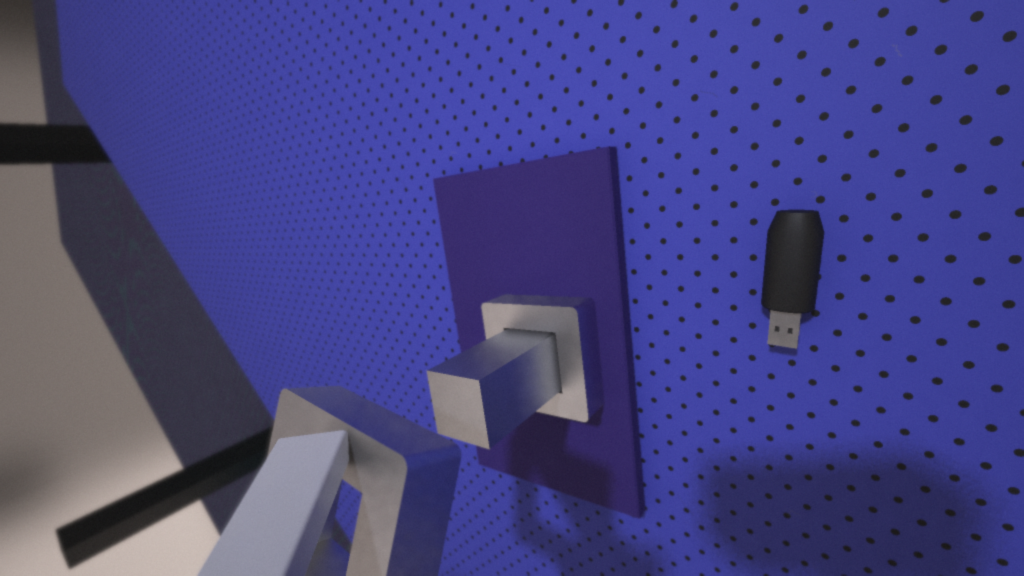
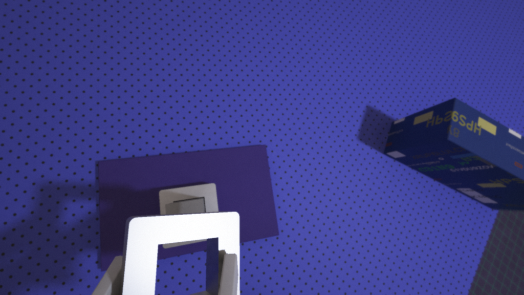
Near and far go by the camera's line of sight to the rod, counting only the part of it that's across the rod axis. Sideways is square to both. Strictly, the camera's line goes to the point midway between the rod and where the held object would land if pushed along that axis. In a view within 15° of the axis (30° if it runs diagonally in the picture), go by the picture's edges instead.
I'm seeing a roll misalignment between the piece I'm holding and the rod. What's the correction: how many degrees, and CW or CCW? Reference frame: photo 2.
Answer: 8° CCW
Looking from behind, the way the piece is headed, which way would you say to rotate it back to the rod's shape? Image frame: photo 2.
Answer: Counterclockwise.
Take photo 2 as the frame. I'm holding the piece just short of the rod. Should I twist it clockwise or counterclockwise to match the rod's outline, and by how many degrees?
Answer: Counterclockwise, 8 degrees.
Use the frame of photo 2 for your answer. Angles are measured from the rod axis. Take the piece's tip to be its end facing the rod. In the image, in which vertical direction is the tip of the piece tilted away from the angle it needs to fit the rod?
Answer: Down
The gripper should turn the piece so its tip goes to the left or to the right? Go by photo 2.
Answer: So the tip goes to the right.
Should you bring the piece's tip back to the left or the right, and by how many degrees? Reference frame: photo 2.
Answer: The right, 21°
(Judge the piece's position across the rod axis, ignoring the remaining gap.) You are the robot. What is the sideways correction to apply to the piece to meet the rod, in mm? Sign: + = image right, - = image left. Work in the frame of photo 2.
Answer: -2.1 mm
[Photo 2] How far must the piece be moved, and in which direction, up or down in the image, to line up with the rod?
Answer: 16.0 mm up
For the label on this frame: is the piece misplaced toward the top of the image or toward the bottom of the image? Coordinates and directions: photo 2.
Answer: Bottom
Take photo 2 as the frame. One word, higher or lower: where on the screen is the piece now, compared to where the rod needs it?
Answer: lower
